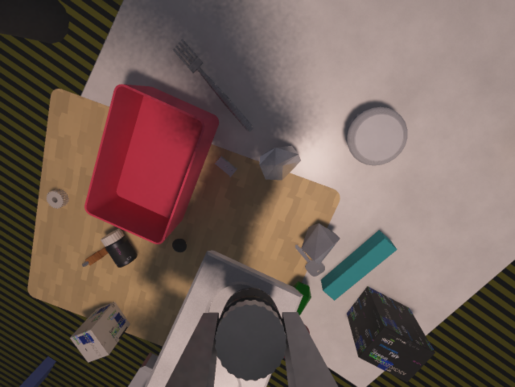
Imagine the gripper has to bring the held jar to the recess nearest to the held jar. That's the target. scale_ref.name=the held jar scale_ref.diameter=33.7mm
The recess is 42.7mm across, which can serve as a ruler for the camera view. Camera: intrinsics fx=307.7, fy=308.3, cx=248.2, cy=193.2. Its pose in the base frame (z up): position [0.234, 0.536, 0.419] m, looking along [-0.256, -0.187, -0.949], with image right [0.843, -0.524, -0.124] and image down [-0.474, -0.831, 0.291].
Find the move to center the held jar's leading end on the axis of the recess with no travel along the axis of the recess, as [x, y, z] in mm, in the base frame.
[-8.5, -0.4, 3.3]
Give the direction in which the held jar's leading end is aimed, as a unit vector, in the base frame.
[-0.33, -0.33, -0.89]
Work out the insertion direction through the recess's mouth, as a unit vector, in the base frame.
[-0.33, -0.32, -0.89]
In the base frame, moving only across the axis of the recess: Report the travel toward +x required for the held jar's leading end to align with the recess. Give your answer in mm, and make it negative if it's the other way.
-9
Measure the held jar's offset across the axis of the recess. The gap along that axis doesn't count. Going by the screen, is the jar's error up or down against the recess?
The error is up on the screen.
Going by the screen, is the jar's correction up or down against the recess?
The correction is down on the screen.
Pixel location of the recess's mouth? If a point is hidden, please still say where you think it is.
(239, 317)
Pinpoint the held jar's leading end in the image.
(250, 316)
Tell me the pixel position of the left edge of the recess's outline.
(207, 317)
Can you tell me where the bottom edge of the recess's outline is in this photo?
(239, 351)
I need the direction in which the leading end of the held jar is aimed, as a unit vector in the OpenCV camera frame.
[0.00, 0.17, 0.99]
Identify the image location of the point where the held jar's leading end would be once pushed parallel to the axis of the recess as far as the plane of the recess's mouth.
(250, 309)
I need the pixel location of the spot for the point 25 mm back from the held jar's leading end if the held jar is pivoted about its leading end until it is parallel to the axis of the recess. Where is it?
(251, 326)
